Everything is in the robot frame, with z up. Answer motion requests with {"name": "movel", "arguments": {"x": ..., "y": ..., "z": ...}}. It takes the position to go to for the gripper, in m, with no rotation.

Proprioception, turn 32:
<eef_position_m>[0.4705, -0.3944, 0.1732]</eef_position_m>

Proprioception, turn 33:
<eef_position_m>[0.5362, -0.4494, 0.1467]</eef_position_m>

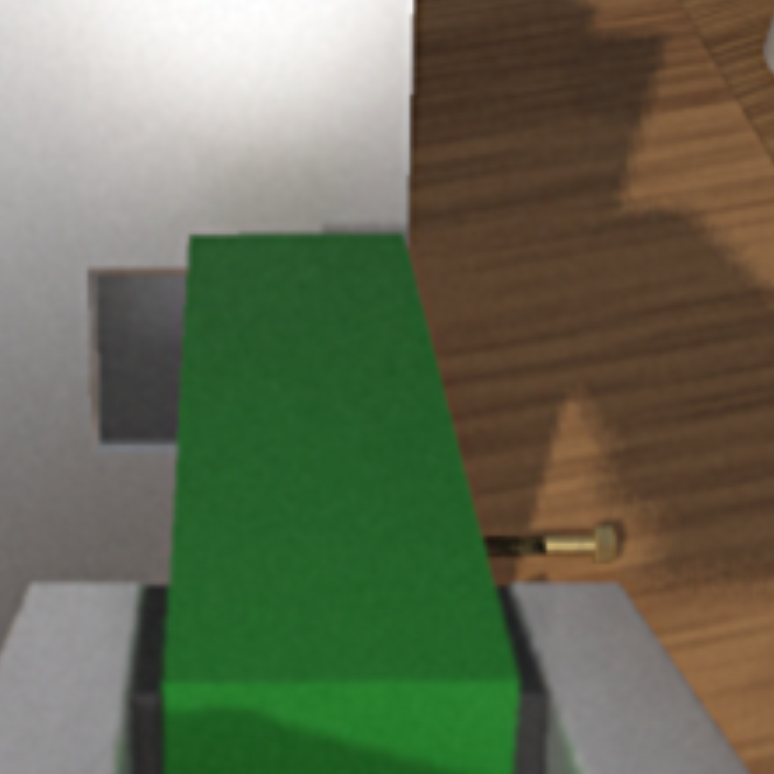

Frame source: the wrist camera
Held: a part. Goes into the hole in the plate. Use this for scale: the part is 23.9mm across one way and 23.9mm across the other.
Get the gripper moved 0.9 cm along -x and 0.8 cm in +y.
{"name": "movel", "arguments": {"x": 0.5272, "y": -0.4414, "z": 0.1467}}
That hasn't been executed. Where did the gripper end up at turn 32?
[0.4705, -0.3944, 0.1732]
